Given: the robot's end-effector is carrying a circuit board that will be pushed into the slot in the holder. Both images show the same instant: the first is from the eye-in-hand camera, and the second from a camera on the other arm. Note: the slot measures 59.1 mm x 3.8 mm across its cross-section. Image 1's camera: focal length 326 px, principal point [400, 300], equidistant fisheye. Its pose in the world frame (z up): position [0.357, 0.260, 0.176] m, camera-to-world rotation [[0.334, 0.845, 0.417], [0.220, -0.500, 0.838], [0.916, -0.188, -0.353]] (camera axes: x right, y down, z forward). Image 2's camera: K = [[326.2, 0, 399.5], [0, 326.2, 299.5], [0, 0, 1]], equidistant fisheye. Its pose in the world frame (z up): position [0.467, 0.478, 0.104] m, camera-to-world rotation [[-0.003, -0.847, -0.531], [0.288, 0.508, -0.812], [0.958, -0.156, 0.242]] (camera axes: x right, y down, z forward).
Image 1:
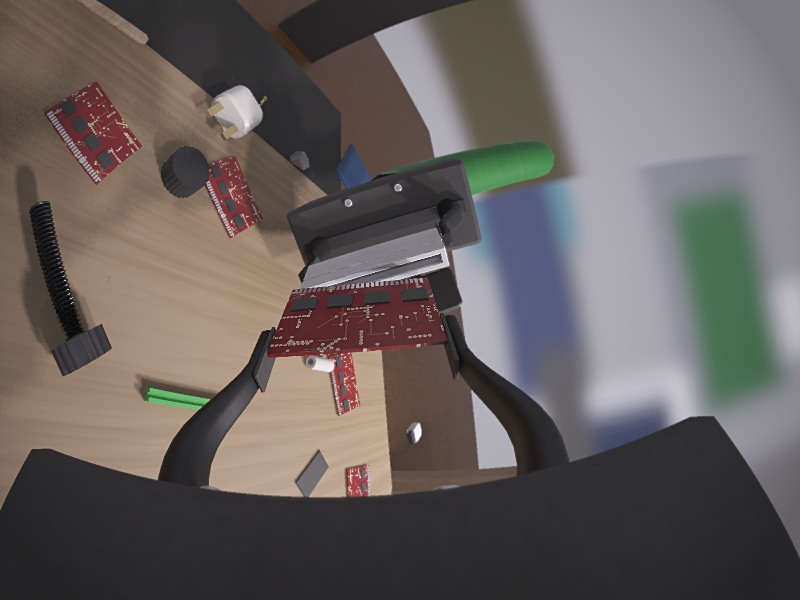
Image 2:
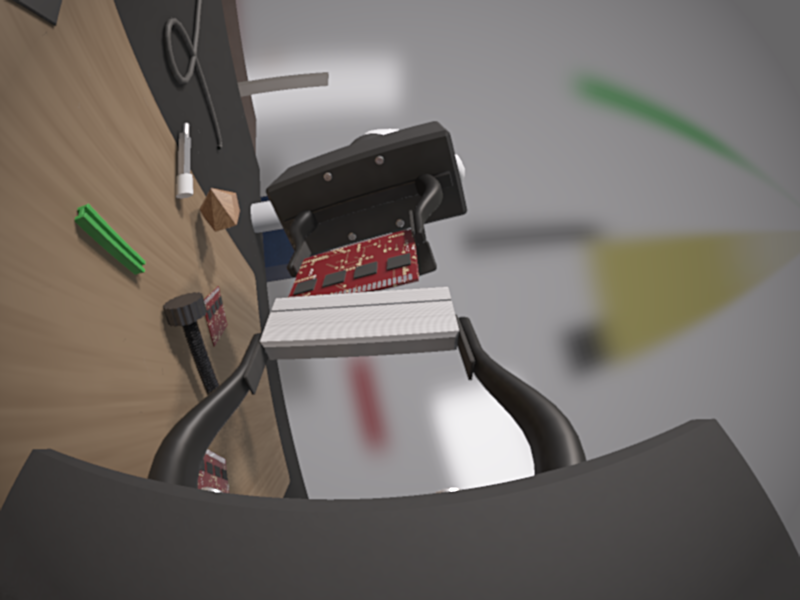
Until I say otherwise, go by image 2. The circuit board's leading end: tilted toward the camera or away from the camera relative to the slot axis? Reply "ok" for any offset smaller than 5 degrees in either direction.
ok

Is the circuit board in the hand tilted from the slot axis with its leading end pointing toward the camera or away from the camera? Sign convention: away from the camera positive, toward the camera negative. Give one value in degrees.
-1.3

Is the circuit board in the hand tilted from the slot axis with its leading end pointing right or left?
Left

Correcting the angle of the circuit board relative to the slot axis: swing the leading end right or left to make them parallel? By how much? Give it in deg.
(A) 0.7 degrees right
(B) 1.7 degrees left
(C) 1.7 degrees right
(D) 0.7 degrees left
C

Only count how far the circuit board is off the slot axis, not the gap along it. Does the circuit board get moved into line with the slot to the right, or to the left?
right

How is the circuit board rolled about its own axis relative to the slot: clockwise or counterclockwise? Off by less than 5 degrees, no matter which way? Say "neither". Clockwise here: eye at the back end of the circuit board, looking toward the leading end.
Clockwise

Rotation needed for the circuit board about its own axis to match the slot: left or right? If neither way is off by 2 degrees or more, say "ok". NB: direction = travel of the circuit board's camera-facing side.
Right

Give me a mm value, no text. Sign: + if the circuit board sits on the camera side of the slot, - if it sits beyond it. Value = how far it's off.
-1.4

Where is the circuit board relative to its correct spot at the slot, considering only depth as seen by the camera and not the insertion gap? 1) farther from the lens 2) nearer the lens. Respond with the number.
1
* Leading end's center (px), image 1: [359, 284]
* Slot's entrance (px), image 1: [372, 277]
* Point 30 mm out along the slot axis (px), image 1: [371, 320]
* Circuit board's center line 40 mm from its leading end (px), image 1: [355, 345]
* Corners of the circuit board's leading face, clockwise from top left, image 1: [294, 289], [425, 277], [425, 280], [295, 292]
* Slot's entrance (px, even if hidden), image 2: [360, 301]
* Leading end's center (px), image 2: [345, 297]
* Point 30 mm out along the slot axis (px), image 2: [364, 258]
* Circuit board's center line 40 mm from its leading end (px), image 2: [356, 247]
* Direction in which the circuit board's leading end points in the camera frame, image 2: [0.01, 0.61, -0.79]
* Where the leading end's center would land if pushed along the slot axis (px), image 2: [345, 302]
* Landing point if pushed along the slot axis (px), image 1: [359, 281]
